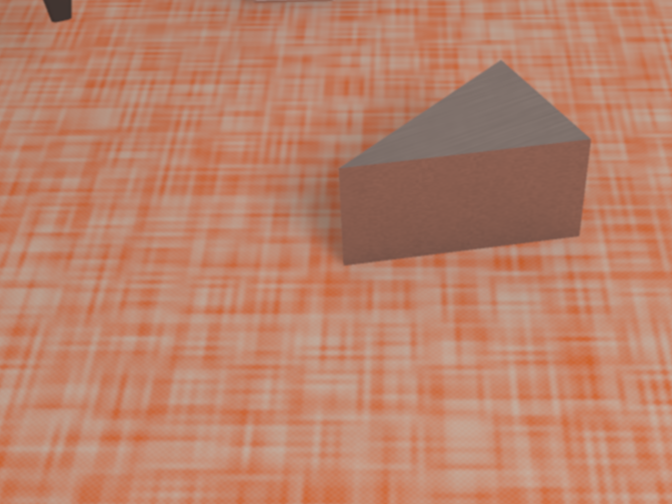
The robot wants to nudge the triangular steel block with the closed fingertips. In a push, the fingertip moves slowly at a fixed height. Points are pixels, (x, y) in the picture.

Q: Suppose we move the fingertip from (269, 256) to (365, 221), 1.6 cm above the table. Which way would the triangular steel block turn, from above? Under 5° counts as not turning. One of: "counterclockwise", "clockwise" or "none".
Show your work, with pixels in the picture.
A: In the picture, it goes mostly right.
The center of mass is at (476, 170). Projected to the push's height, it's at (476, 181).
The push's line passes through the center of mass.
Pushing right, through the center of mass, slides it with almost no turn.
Answer: none
